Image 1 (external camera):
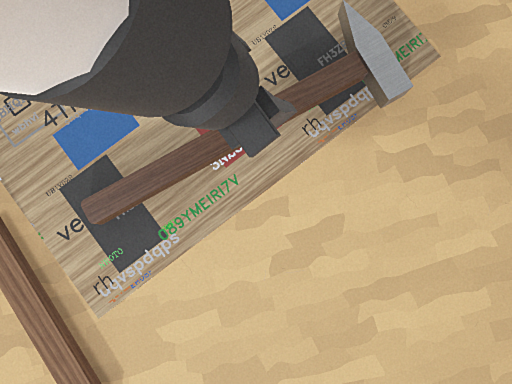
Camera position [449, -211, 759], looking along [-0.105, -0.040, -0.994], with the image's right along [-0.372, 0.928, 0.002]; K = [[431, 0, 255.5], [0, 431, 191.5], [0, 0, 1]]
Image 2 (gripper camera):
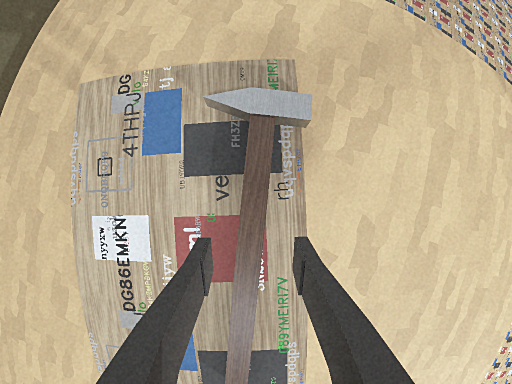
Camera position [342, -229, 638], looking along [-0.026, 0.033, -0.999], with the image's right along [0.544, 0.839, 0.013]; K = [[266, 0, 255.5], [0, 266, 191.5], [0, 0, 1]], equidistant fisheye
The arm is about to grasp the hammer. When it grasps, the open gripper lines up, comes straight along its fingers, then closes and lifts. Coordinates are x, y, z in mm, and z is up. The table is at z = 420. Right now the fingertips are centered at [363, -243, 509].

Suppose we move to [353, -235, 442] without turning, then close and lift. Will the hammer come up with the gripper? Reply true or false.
false

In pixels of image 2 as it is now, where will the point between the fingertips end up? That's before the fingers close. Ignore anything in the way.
[253, 220]
